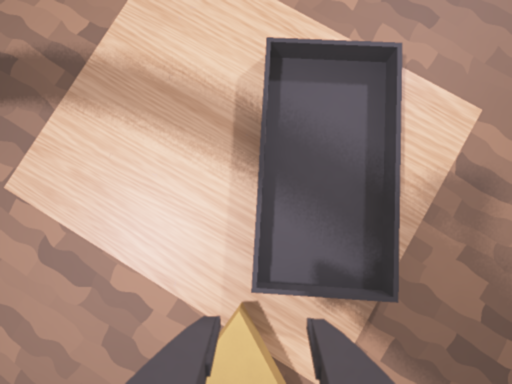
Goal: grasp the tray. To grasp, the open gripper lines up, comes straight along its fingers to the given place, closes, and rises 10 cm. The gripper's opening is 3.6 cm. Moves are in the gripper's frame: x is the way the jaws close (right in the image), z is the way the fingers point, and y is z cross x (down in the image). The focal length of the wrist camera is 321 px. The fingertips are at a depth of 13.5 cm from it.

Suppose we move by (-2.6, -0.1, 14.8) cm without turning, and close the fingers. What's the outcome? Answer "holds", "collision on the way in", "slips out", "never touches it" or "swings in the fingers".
collision on the way in

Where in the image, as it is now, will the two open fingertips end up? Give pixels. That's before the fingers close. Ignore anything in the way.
(214, 211) and (256, 211)

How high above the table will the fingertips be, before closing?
0.8 cm

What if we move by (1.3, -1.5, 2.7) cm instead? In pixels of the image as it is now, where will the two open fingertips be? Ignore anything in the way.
(254, 259) and (327, 260)

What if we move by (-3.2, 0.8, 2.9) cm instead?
(166, 298) and (235, 299)
